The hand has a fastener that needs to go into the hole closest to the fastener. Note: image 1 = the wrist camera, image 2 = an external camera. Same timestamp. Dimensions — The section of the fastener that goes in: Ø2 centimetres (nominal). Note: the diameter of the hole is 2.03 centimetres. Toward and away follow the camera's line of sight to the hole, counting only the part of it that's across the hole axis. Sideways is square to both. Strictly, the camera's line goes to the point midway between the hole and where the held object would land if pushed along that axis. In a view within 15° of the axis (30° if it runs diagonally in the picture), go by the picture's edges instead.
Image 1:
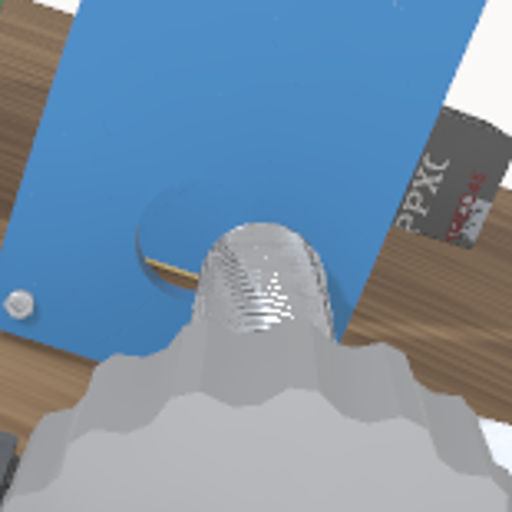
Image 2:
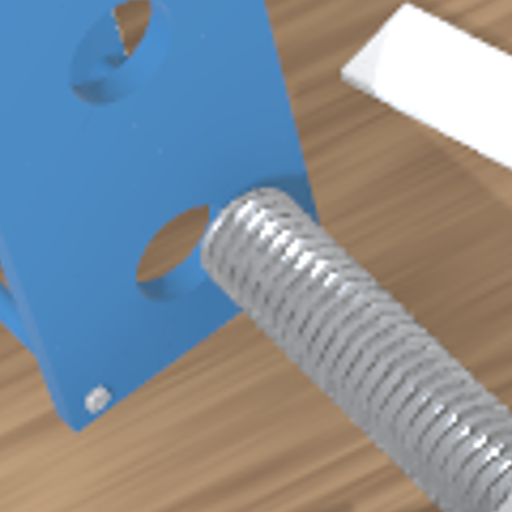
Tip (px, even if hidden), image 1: [261, 280]
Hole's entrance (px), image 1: [199, 242]
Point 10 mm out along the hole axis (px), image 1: [197, 261]
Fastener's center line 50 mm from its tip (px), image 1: [261, 406]
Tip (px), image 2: [244, 231]
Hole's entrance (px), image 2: [183, 253]
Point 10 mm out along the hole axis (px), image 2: [218, 286]
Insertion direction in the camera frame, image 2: [-0.64, -0.53, 0.56]
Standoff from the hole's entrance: 2.4 mm
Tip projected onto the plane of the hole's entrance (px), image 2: [235, 223]
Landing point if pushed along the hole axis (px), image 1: [261, 275]
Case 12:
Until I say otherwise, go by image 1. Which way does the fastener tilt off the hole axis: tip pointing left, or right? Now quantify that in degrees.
Right, 1°
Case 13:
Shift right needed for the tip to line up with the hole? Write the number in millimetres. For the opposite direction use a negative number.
-9.9
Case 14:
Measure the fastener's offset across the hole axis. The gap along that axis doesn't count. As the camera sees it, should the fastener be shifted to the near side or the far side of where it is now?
the near side
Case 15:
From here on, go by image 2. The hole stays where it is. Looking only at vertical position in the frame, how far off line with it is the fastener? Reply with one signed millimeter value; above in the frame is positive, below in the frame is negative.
+10.0 mm
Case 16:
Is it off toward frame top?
Yes
